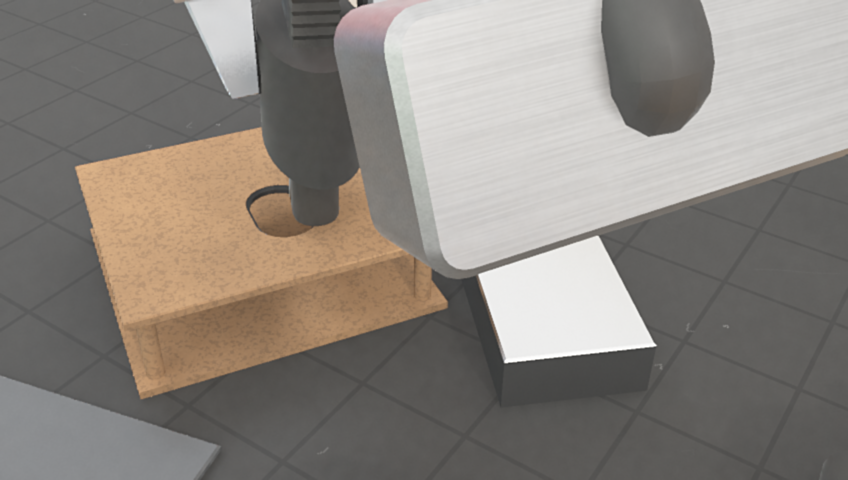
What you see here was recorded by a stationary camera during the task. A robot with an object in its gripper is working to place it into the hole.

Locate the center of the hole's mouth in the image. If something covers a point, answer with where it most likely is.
[281, 210]

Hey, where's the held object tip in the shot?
[314, 205]

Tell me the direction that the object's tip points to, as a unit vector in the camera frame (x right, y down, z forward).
[-0.05, 0.82, 0.57]

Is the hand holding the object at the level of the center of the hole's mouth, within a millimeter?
yes

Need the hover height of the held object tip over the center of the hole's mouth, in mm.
0.8

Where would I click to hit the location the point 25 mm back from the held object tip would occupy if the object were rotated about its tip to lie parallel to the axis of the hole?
[308, 130]

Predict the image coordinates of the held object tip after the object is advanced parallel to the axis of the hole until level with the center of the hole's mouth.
[314, 207]

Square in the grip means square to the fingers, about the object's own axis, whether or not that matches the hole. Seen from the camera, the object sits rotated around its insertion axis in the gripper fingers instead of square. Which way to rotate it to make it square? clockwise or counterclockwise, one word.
counterclockwise

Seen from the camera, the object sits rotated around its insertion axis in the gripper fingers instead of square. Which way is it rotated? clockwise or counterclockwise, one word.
clockwise

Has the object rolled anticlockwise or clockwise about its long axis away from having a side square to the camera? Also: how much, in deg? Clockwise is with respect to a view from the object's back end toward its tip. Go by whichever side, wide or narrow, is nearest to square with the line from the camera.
6° anticlockwise

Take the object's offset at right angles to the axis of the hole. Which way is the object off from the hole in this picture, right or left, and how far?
Right, 9.4 mm

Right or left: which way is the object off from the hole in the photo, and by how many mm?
Right, 9.4 mm

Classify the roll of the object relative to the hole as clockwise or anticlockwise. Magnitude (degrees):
13° clockwise

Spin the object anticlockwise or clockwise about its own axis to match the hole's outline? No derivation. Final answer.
anticlockwise

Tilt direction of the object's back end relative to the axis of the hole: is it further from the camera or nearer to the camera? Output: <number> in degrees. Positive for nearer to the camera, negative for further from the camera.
-1

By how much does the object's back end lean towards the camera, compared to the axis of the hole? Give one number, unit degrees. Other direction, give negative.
-1

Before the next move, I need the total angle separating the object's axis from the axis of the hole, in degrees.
3
